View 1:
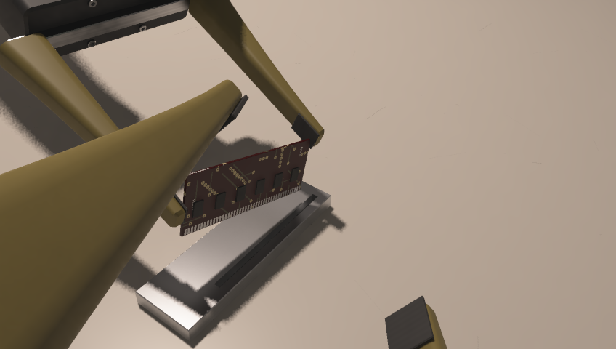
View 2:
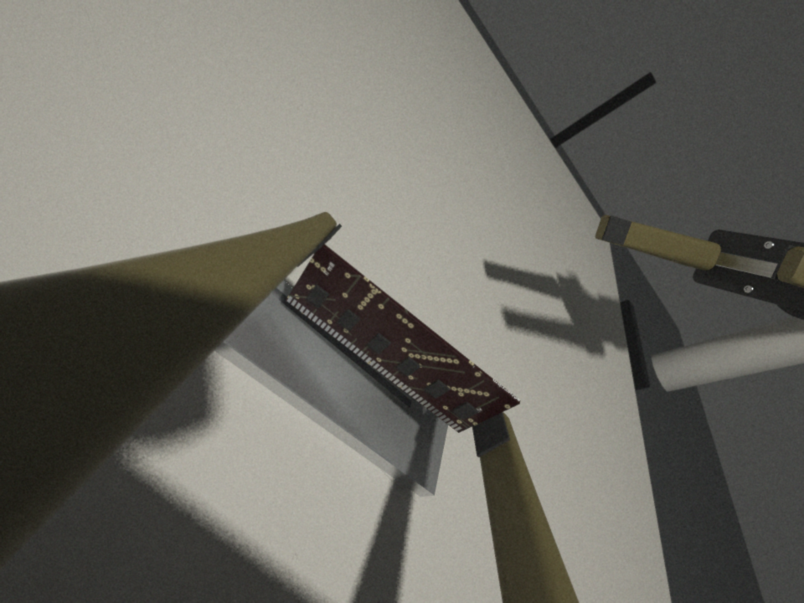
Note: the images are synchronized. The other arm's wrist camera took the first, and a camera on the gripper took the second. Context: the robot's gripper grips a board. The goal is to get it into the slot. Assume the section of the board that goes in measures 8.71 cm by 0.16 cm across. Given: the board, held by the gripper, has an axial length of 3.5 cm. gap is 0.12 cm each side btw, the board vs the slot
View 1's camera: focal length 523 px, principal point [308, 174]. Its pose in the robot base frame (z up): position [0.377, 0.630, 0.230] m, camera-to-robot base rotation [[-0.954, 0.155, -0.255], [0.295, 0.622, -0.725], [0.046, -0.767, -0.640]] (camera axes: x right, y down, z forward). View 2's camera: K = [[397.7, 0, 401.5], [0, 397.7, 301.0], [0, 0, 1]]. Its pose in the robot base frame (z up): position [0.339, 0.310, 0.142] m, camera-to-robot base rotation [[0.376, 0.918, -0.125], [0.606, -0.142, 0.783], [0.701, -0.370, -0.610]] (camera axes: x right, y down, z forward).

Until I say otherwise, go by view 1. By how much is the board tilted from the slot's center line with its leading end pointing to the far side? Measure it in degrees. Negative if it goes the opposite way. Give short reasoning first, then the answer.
If it were straight, the board would be seen about 46° from end-on
It's seen about 57° from end-on
Its back end leans 57 - 46 = 11° to the far side, so its leading end points to the near side
Answer: -11

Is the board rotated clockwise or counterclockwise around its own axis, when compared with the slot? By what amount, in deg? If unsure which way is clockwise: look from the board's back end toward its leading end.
8° clockwise

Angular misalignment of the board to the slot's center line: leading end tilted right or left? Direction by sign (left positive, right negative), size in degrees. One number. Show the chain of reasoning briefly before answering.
Leading end at [246, 210]
30 mm back along its center line: [253, 163]
If it were straight, that would be at [244, 168]
The difference has a component of 9.3 px right
At about 1.93 px/mm, that's 9.3 / 1.93 = 4.8 mm
Its back end leans asin(4.8 / 30) = 9° that way, so its leading end points left
Answer: 9

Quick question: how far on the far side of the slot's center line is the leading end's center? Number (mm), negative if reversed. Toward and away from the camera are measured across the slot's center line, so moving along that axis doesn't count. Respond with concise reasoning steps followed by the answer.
View 1: leading end at [246, 210], slot at [270, 236]
View 2: leading end at [375, 367], slot at [343, 348]
Let g be the gap along the axis, d the offset away from view 1's camera, and s the offset to the right in view 1
s ≈ -13.5 mm
In view 1 it looks 14.1 mm out along the axis: 0.69 g + 0.73 d + 0.02 s = 14.1
In view 2 it looks 8.0 mm out along the axis: 0.67 g - 0.71 d + 0.23 s = 8.0
Solving: g = 18.7 mm, d = 2.0 mm
Answer: 2.0
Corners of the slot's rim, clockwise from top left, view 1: [214, 284], [312, 193], [317, 196], [219, 287]
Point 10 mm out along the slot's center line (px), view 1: [270, 223]
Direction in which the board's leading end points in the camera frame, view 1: [-0.19, 0.87, 0.46]
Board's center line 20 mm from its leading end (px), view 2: [401, 345]
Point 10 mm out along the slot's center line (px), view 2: [358, 341]
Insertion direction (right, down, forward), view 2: [-0.70, 0.37, 0.61]
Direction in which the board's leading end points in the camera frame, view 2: [-0.52, 0.52, 0.68]
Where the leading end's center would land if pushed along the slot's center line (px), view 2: [346, 379]
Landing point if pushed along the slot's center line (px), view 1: [247, 234]

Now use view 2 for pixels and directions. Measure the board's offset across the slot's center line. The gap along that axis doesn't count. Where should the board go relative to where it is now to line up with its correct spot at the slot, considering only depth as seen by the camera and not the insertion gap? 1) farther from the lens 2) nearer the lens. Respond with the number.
1

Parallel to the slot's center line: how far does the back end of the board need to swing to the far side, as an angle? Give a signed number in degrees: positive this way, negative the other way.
8

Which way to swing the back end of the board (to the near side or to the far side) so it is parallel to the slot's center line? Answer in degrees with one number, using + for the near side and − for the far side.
-8
